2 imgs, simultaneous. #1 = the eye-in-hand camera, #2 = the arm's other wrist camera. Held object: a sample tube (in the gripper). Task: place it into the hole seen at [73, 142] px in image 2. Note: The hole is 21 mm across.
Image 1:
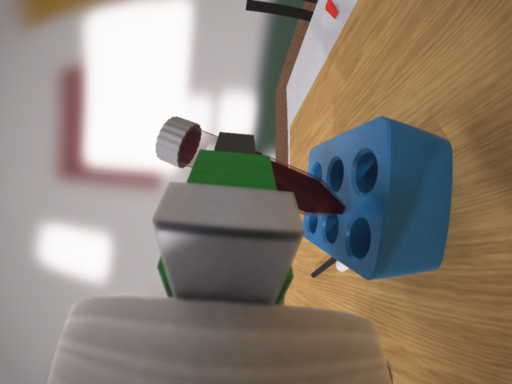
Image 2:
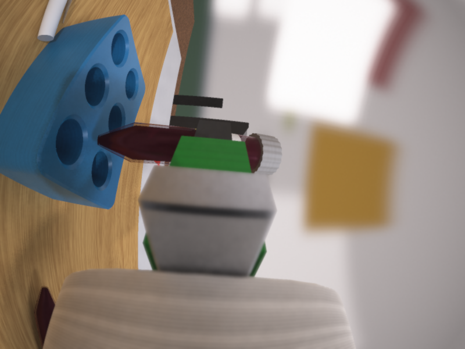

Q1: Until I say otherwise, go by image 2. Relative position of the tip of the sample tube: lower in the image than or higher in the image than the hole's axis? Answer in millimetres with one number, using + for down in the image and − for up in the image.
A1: -1

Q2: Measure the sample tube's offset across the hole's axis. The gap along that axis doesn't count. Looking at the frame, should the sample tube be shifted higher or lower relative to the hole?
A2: Lower

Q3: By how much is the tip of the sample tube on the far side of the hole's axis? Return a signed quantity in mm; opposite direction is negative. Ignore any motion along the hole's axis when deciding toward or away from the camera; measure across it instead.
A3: +15

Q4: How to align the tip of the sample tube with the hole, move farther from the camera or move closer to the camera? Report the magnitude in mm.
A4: closer, 15 mm

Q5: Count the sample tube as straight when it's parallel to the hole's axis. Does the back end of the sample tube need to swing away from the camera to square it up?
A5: No

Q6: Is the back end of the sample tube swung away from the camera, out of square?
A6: Yes

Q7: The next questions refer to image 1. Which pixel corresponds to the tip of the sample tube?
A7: (344, 210)

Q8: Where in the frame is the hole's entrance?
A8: (356, 238)

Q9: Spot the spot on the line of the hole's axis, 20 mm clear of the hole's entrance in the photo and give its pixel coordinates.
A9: (321, 237)

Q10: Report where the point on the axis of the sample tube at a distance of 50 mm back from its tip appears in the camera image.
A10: (255, 172)

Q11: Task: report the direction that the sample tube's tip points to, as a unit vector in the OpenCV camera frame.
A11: [0.92, 0.39, -0.04]

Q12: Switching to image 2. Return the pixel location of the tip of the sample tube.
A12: (98, 140)

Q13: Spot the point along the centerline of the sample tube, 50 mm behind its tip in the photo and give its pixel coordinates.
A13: (191, 147)

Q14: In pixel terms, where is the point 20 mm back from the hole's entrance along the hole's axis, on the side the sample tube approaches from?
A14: (108, 143)

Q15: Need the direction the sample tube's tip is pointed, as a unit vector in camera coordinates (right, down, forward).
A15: [-0.90, -0.05, -0.44]

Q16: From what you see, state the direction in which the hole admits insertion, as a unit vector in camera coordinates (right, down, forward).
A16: [-0.99, -0.09, -0.11]

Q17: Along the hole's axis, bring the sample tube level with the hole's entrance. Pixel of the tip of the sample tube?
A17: (91, 139)

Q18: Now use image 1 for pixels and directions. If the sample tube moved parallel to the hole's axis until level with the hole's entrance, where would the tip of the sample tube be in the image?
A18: (351, 210)

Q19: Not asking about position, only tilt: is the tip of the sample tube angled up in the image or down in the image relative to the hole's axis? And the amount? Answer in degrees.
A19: down, 18.7°

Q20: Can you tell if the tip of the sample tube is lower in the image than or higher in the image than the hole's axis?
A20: higher

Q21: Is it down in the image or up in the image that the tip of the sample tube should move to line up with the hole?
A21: down
